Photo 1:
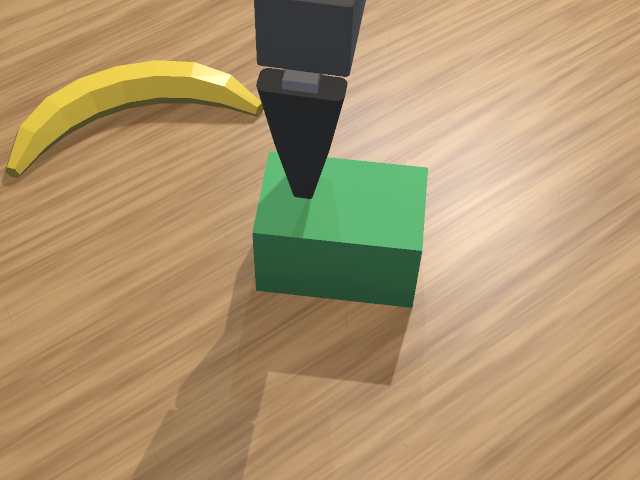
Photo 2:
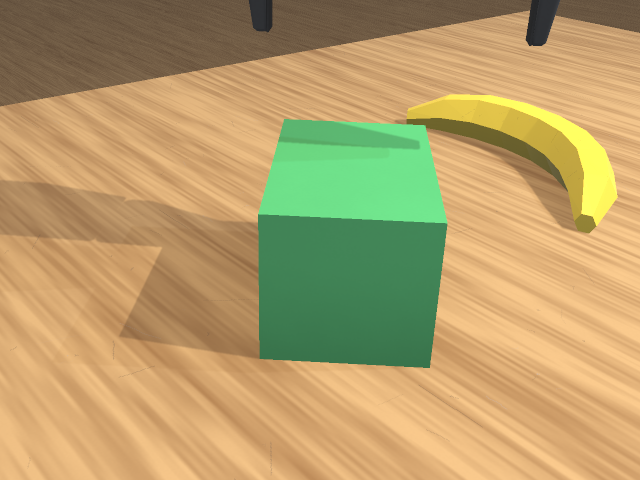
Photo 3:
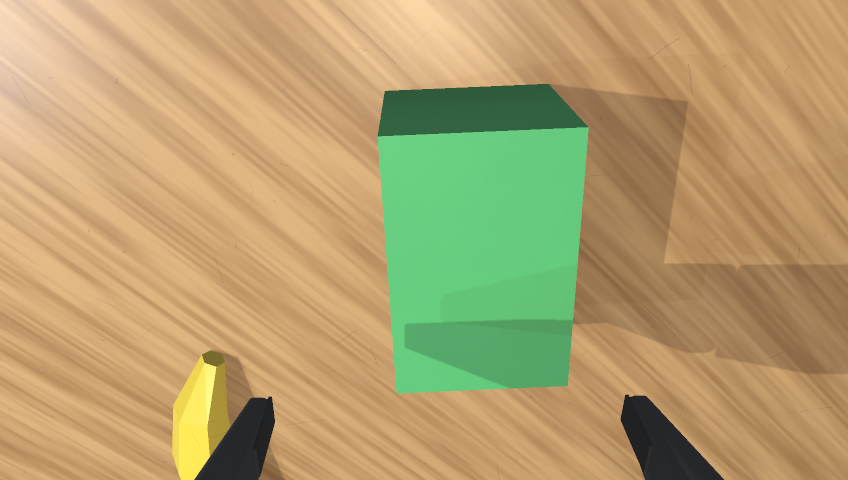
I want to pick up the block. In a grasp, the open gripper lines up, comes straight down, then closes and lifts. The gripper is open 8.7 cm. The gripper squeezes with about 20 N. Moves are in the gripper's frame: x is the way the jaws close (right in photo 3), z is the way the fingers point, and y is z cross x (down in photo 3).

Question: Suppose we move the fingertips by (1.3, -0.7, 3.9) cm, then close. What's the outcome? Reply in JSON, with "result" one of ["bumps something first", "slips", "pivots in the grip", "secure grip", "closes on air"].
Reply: {"result": "closes on air"}

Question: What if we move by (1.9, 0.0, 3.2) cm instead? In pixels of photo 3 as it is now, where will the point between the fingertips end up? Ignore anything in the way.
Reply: (506, 333)

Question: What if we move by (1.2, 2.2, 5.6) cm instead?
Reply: (472, 347)
